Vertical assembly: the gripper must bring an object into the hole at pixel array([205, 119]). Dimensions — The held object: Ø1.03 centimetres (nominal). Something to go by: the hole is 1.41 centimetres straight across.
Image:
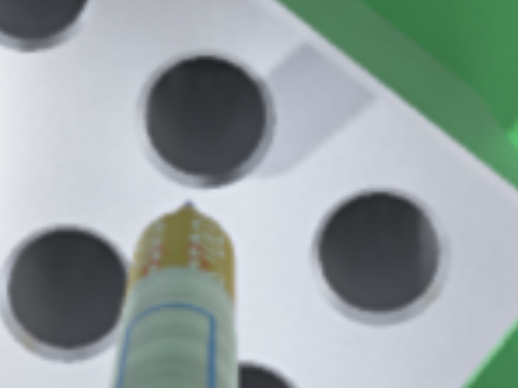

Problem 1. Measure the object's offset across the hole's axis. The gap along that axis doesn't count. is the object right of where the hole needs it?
no

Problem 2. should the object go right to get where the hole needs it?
yes

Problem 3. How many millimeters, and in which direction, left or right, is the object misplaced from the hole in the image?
1.1 mm, left

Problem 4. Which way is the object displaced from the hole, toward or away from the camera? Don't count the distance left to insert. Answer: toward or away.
away

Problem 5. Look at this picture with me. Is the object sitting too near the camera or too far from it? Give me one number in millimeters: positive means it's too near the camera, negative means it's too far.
-8.9 mm

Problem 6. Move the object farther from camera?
No
